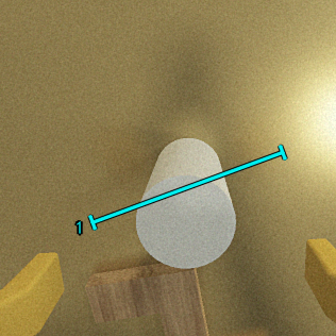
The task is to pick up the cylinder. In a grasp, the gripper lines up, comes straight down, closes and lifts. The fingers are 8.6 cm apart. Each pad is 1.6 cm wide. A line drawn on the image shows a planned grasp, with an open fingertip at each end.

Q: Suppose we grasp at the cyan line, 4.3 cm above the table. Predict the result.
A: It's held firmly, and lifts cleanly.
